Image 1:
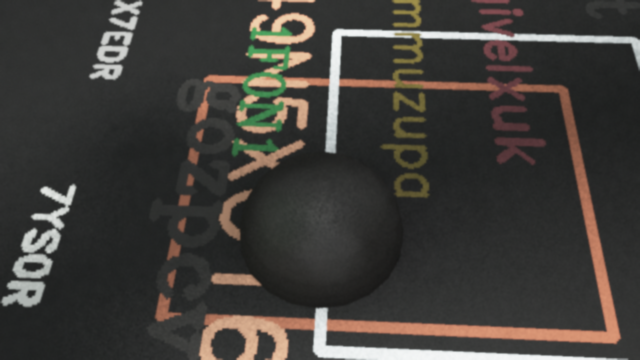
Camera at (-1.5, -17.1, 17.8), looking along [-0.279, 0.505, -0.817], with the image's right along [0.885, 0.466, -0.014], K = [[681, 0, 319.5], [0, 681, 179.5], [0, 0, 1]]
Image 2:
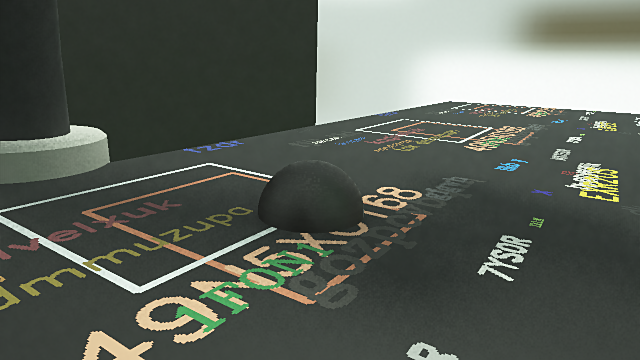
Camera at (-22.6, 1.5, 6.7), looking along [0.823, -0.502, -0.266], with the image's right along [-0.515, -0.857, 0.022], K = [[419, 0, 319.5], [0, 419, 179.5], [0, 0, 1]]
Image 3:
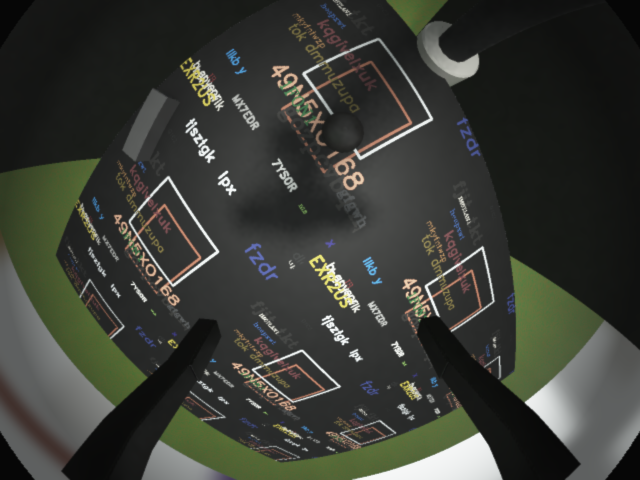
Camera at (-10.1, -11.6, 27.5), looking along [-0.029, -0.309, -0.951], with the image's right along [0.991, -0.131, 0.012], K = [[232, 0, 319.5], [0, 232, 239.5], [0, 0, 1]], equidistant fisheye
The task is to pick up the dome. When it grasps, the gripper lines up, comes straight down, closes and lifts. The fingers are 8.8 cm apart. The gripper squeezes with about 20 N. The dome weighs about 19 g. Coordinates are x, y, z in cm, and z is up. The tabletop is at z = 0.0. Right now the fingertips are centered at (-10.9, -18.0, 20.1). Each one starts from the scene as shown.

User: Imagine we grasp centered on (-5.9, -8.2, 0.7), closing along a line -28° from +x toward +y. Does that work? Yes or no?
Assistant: Yes

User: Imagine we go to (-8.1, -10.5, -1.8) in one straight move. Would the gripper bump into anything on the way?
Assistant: Yes

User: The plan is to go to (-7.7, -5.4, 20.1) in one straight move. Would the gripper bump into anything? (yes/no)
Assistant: no
